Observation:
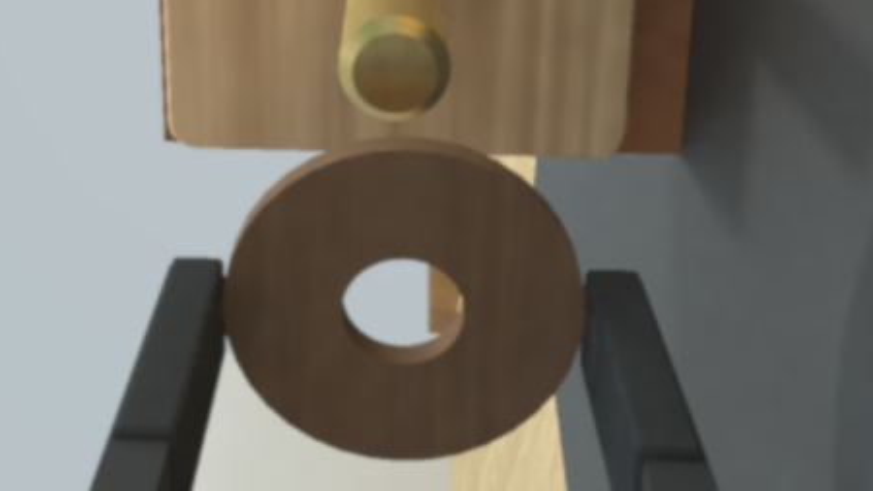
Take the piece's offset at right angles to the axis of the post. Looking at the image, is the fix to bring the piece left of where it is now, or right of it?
The fix is to bring it left.

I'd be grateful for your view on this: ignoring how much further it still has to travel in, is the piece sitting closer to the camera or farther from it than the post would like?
farther

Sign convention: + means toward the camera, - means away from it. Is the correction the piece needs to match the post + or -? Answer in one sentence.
The correction is +.

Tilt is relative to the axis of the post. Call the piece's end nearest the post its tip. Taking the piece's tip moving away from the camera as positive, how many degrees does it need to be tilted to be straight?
2°

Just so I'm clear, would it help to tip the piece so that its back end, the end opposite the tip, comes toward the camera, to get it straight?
Yes

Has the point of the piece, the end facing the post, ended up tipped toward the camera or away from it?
Toward the camera
